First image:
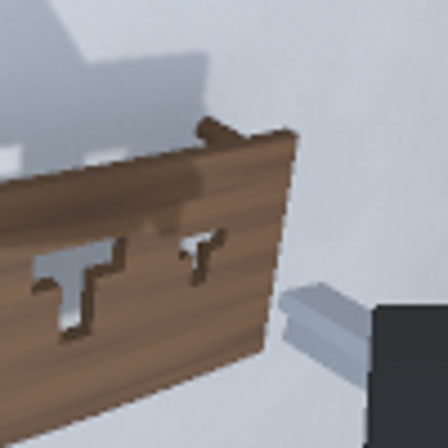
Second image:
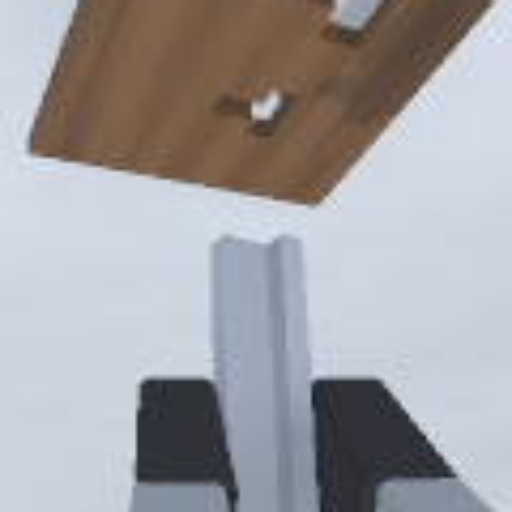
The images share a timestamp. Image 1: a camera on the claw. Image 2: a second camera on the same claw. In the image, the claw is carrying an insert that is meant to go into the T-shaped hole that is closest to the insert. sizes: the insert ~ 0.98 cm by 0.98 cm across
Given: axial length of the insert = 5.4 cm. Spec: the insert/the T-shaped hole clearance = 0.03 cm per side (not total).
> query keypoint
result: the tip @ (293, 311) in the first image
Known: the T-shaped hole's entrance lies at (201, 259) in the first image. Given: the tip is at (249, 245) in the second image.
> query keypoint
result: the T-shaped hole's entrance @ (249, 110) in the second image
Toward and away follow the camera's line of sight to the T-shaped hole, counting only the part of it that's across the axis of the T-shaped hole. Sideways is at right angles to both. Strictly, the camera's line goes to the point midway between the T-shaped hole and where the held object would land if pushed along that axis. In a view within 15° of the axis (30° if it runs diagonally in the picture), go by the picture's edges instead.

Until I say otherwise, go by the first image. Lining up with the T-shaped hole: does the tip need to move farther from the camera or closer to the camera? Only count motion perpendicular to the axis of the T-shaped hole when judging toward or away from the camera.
Closer

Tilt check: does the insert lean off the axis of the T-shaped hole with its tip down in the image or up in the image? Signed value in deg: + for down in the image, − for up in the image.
0

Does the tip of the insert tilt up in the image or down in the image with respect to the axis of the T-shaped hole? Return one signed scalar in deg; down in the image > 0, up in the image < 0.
0

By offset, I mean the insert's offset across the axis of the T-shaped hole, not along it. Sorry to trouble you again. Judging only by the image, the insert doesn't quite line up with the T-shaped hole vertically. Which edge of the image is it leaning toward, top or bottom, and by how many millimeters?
Top, 1 mm

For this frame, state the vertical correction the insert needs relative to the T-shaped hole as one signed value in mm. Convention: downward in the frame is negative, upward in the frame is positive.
-1 mm

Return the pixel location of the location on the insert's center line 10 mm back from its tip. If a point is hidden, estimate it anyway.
(339, 339)

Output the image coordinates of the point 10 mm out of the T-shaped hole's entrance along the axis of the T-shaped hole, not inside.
(240, 285)

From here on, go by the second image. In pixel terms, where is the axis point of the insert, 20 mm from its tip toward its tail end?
(255, 391)

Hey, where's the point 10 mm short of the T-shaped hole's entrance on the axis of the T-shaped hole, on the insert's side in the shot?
(253, 170)

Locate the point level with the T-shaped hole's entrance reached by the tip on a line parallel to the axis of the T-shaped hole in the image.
(242, 119)

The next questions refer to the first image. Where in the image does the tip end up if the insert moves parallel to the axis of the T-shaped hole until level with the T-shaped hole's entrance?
(210, 257)

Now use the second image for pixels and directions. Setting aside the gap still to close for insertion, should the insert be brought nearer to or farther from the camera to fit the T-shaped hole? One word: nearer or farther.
nearer
